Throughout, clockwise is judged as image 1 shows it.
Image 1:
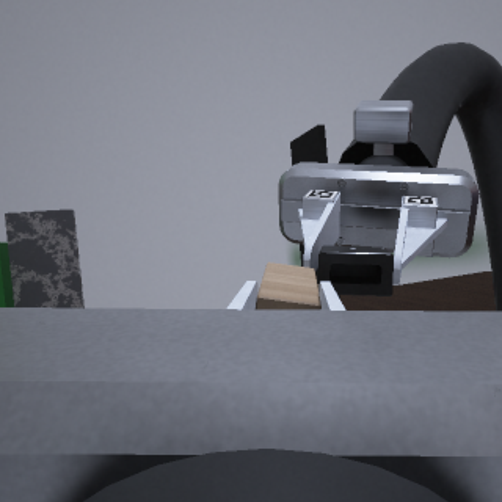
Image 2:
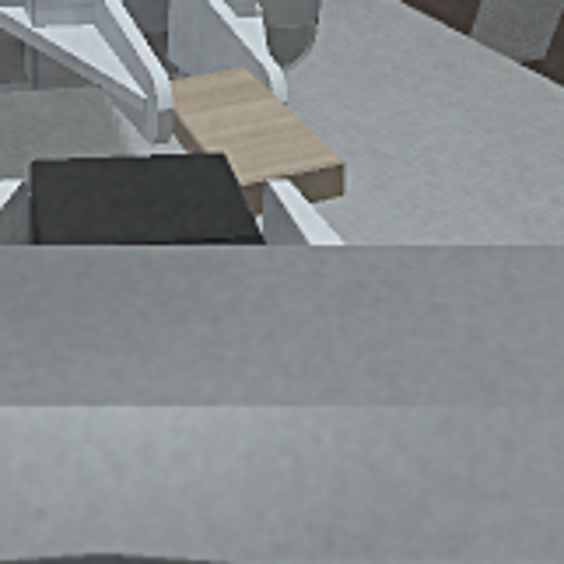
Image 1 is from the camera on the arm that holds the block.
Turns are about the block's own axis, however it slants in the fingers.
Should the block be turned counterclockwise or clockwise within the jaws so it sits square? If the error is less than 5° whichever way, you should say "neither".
Counterclockwise
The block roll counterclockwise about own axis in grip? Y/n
No
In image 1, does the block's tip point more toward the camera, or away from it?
Away
